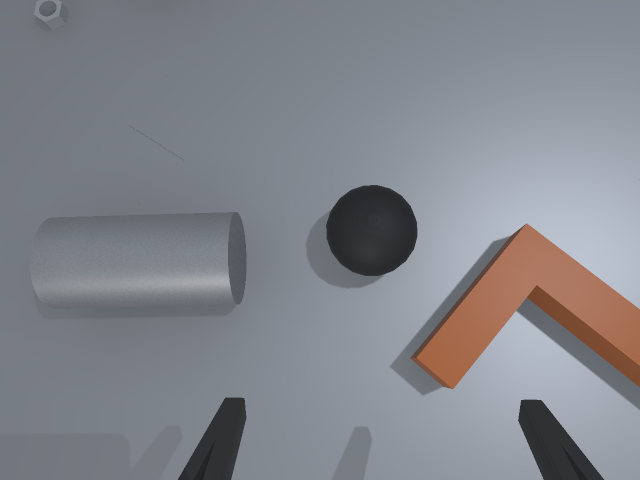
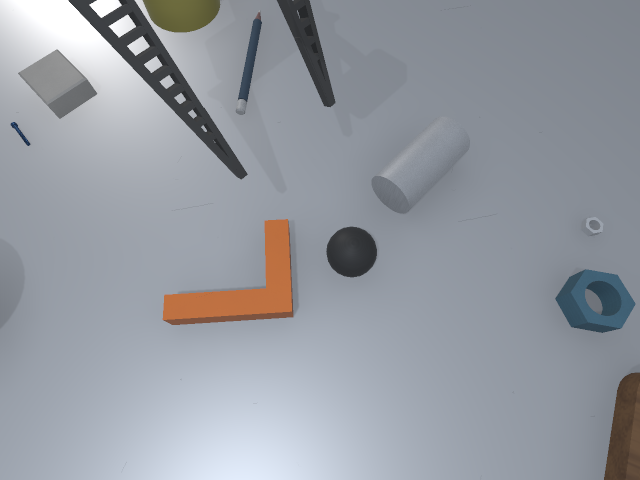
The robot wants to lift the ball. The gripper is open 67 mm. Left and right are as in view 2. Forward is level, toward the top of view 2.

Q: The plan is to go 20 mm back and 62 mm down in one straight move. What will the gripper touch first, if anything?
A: Nothing
